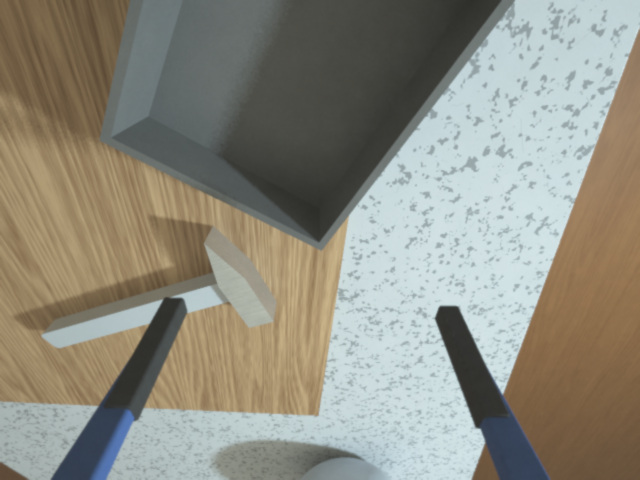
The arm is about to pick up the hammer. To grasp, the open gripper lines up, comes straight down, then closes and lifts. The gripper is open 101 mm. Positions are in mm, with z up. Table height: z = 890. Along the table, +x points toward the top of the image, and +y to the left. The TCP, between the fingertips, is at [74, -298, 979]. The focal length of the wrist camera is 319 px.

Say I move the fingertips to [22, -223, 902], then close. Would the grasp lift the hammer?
Yes.

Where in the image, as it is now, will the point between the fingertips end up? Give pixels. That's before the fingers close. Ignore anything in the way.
[207, 277]

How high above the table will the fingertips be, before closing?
12 mm

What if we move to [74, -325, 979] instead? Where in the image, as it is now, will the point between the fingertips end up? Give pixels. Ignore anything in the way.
[378, 308]

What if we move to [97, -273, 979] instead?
[242, 265]

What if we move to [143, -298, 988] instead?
[307, 147]

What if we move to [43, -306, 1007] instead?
[330, 417]
